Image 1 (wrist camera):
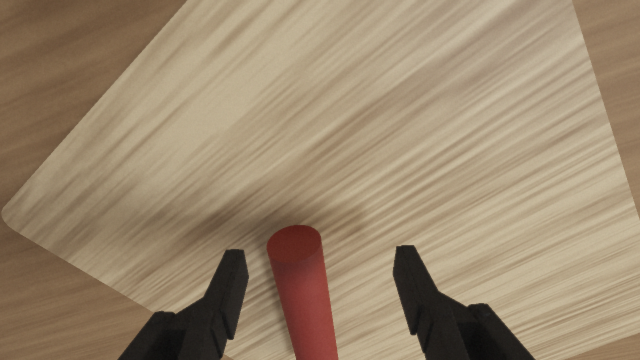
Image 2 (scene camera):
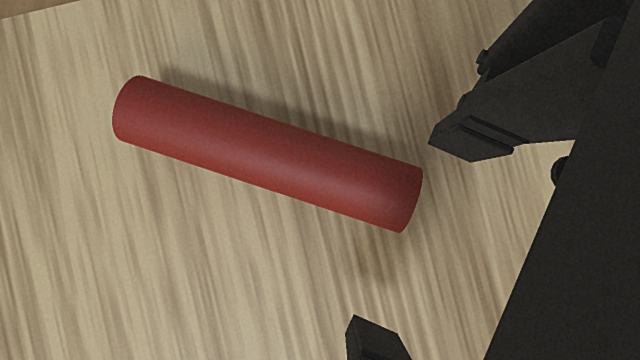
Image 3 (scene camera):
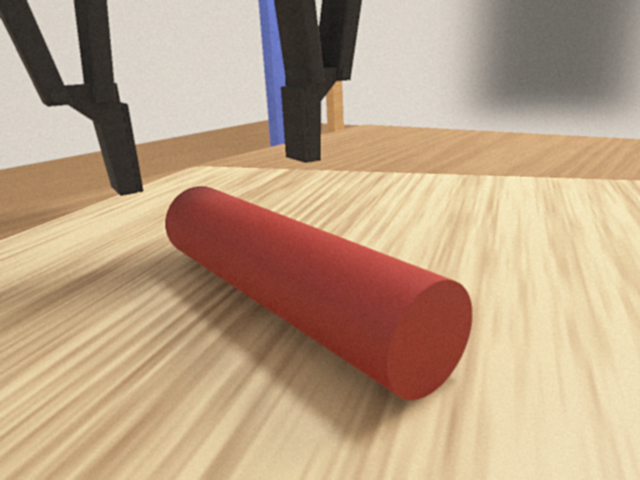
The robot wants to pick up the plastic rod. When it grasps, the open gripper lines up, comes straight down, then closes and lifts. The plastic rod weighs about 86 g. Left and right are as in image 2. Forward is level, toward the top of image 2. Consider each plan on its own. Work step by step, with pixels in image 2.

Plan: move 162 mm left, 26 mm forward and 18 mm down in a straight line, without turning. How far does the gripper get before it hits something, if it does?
Path of the gripper's tip: (412, 237) to (37, 173)
Height above the table: 34 mm to 16 mm
After 67 mm, a finger hits the plastic rod at (305, 137).
Answer: About 67 mm

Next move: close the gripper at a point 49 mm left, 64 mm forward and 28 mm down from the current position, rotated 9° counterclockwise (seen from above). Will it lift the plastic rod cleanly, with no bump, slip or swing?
Open fingertips: (274, 168) and (313, 20)
Their height above the table: 6 mm
Way in: a finger hits the plastic rod at (288, 171).
Answer: No

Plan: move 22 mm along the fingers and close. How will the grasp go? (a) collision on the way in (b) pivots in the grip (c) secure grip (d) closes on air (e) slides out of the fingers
Open fingertips: (368, 306) and (432, 158)
Their height above the table: 12 mm
Way in: clear.
The fingers overlap it by 19 mm from their tips.
Width at the pads: 29 mm
Once gripped, the pads press on it head-on.
Weight: about 86 g
Center of mass: (270, 154), 63 mm horizontally from the middle of where it's gripped
The pads can hold that.
Answer: c

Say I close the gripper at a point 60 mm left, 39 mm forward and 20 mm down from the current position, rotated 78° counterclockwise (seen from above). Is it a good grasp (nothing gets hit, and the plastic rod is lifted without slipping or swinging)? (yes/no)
Open fingertips: (202, 100) and (333, 193)
Their height above the table: 13 mm
Way in: a finger hits the plastic rod at (351, 178).
Answer: no

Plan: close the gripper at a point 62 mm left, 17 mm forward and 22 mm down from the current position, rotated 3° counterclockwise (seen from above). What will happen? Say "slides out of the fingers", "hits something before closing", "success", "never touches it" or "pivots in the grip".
Open fingertips: (235, 269) and (292, 119)
Their height above the table: 11 mm
Way in: clear.
The fingers overlap it by 20 mm from their tips.
Width at the pads: 30 mm
Once gripped, the pads press on it head-on.
Weight: about 86 g
Center of mass: (270, 154), 3 mm horizontally from the middle of where it's gripped
The pads can hold that.
Answer: success

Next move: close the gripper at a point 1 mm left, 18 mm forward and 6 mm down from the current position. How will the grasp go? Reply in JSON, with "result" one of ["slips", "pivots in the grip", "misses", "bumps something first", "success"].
Open fingertips: (370, 272) and (440, 110)
Their height above the table: 28 mm
Way in: clear.
The fingers overlap it by 3 mm from their tips.
They meet a corner or a slope.
That's too steep for friction to hold.
Answer: {"result": "slips"}
